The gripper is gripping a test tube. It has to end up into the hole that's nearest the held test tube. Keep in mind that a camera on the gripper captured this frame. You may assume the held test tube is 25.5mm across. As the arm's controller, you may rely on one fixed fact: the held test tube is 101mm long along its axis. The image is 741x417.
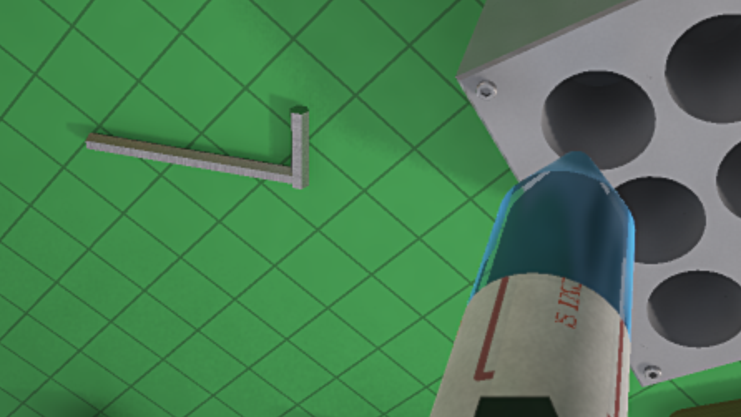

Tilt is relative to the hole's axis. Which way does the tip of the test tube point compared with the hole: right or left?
Right
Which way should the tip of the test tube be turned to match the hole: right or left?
Left
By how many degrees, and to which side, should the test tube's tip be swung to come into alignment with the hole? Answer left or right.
4 degrees, left
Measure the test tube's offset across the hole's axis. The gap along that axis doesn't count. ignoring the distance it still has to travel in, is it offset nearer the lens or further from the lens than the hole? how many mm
further from the lens, 2 mm
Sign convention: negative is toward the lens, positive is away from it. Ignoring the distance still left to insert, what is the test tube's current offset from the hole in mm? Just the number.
2
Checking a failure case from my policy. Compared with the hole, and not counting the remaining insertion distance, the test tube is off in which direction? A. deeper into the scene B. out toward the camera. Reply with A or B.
A
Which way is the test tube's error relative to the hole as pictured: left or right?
Left
